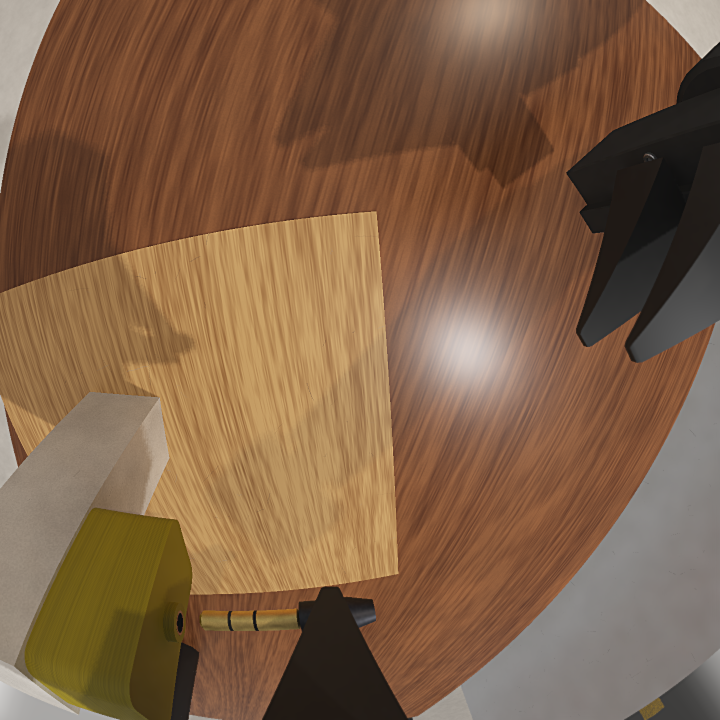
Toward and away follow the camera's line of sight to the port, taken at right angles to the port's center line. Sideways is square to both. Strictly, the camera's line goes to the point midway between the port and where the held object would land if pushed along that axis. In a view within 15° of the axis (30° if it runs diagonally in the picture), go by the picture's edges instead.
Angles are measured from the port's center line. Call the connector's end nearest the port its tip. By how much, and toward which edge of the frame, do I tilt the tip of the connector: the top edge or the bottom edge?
4° toward the top edge
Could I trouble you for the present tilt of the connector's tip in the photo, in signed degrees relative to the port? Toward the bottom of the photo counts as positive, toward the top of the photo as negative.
+4°
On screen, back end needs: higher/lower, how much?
Lower, 4°
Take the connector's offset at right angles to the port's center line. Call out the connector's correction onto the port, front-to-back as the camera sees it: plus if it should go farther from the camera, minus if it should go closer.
+10 mm
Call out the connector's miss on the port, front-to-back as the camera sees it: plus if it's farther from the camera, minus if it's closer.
-10 mm
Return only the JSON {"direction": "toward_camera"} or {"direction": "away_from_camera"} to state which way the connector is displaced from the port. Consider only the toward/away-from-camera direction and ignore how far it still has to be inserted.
{"direction": "toward_camera"}
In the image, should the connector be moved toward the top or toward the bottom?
Bottom
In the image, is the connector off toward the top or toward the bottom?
Top
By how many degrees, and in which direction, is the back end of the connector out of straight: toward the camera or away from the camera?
8°, toward the camera
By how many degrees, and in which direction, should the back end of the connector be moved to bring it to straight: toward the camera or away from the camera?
8°, away from the camera
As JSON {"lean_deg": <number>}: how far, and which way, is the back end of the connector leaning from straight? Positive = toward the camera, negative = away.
{"lean_deg": 8}
